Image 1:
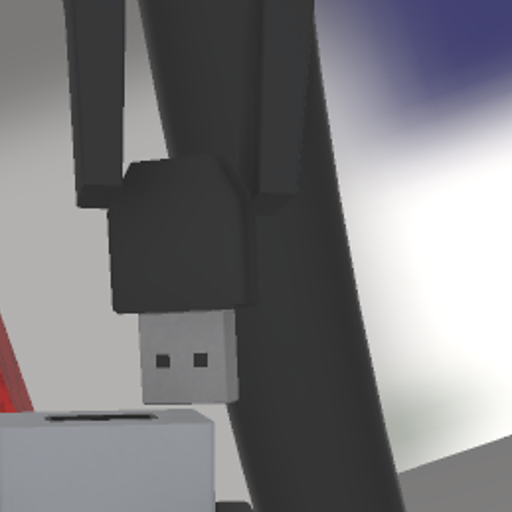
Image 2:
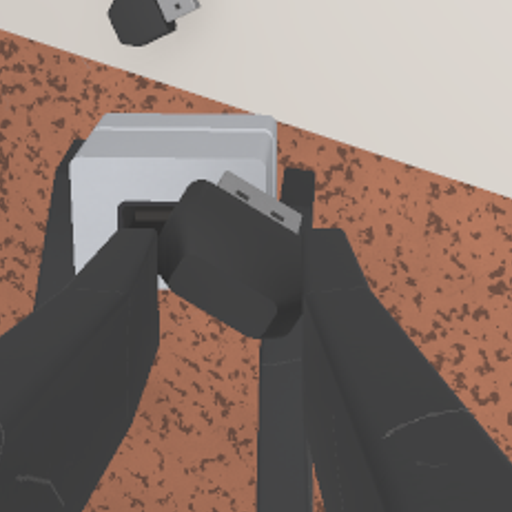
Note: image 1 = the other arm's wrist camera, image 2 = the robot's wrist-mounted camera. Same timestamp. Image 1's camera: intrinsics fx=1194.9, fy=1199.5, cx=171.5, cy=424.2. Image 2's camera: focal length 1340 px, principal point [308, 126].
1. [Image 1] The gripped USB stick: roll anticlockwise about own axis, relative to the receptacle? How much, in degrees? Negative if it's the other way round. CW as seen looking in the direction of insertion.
-31
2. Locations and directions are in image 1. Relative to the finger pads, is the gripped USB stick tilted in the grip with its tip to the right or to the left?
Right
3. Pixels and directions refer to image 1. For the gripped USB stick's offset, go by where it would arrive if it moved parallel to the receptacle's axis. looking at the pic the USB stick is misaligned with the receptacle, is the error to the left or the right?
to the right
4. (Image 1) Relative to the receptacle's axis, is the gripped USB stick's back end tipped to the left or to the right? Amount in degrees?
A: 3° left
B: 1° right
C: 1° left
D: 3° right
A
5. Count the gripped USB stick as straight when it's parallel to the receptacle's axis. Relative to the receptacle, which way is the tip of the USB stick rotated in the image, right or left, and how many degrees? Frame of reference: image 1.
Right, 3 degrees
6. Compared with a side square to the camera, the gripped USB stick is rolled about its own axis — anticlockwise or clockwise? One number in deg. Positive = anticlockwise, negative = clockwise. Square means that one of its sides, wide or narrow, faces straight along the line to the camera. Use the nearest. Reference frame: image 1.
-23
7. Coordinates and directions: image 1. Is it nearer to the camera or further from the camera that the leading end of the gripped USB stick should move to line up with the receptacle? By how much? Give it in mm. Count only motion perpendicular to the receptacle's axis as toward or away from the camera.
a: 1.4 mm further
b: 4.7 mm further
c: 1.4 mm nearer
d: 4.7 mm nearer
d
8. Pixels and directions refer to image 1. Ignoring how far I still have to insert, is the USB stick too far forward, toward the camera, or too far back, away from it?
It's too far back.
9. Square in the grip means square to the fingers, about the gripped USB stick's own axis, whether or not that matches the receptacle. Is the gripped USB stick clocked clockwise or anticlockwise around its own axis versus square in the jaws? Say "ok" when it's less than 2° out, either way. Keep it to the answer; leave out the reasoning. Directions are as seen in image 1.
Clockwise
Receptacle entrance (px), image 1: [100, 417]
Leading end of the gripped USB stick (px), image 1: [190, 402]
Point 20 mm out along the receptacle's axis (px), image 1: [98, 258]
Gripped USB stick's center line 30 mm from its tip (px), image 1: [178, 169]
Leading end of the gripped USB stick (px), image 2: [256, 205]
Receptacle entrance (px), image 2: [169, 224]
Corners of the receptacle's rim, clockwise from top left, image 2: [122, 205], [215, 206], [216, 243], [123, 242]
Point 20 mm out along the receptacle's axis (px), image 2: [146, 281]
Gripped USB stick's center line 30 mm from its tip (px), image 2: [224, 292]
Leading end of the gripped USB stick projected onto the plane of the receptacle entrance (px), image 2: [257, 202]
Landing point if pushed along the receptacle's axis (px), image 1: [190, 413]
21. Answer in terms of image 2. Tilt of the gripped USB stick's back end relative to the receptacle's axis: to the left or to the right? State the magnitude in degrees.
Left, 2°
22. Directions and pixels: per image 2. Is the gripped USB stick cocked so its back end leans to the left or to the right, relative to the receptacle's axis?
Left
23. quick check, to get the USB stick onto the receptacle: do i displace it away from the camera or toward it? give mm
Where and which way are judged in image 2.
away from the camera, 7.0 mm
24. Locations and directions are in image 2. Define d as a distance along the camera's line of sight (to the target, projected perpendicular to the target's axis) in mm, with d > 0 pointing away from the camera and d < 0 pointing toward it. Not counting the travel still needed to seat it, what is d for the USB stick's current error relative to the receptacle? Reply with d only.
-7.0
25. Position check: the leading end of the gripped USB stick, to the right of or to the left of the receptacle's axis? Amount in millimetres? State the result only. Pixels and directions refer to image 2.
Right, 10.4 mm
